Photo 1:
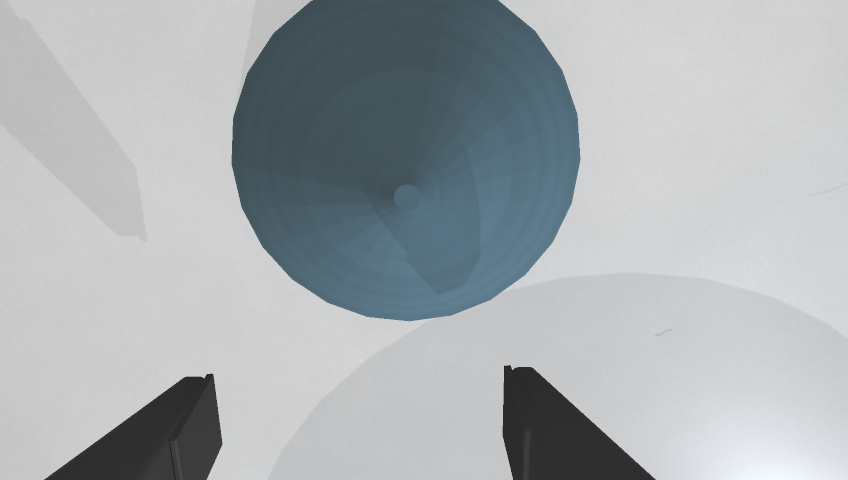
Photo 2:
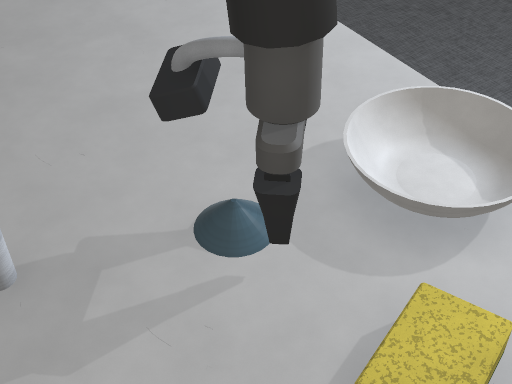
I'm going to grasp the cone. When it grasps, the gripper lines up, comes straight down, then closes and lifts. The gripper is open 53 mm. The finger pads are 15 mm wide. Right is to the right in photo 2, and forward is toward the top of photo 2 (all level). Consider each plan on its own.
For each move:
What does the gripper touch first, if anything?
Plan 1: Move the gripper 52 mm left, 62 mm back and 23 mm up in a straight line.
Nothing
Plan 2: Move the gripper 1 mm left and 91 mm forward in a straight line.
Nothing
